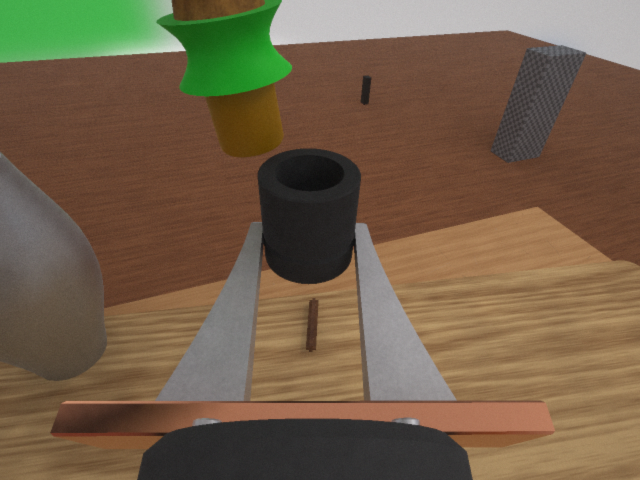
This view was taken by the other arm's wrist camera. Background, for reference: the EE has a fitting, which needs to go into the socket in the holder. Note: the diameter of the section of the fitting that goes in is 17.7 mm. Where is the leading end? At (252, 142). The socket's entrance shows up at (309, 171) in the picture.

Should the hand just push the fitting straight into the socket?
Not yet. Swing the fitting's tail end 8 degrees right, pivoting on its leading end. Shift the fitting 14.7 mm right and 13.0 mm to the near side. Then push it straight in.

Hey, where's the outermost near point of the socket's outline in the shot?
(312, 191)

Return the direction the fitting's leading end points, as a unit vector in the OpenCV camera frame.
[0.11, 0.75, 0.65]

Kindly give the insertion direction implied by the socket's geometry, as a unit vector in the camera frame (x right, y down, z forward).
[-0.02, 0.75, 0.66]

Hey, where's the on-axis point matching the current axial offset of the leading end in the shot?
(309, 164)

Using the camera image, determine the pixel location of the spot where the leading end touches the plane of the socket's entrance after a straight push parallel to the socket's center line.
(253, 149)
